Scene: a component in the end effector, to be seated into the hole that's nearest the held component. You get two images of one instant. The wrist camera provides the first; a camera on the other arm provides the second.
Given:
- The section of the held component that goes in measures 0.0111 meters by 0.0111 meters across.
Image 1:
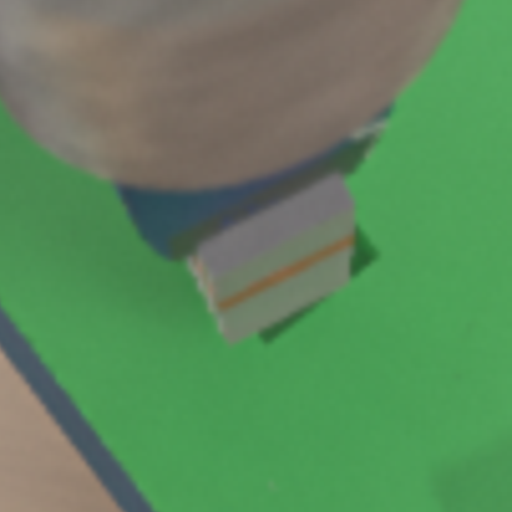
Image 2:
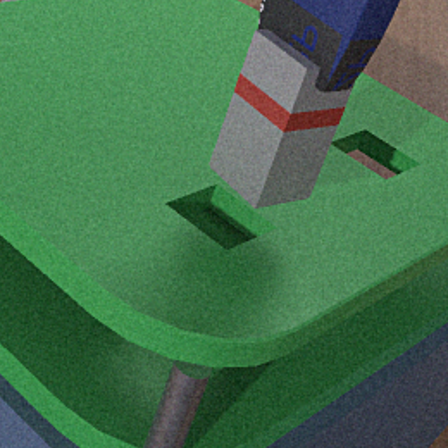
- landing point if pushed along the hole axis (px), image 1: (261, 279)
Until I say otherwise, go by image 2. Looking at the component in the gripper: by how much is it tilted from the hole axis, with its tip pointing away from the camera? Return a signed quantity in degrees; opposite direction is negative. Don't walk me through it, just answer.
0
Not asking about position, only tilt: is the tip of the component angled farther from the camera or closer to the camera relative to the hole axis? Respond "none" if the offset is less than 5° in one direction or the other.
none
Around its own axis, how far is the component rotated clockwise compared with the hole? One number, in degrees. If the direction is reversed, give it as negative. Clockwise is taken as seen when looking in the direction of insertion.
+11
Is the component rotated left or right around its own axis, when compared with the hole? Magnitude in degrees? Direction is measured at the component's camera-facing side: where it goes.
11° left
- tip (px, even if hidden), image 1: (258, 256)
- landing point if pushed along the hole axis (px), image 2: (243, 224)
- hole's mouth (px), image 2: (221, 215)
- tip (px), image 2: (258, 183)
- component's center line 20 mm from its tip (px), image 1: (250, 182)
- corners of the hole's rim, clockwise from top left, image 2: (164, 203), (216, 184), (277, 227), (226, 250)
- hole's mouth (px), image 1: (279, 242)
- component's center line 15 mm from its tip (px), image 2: (290, 96)
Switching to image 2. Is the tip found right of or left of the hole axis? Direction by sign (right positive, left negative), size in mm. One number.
+4
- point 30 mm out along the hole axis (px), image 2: (283, 41)
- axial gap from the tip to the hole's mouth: 8 mm
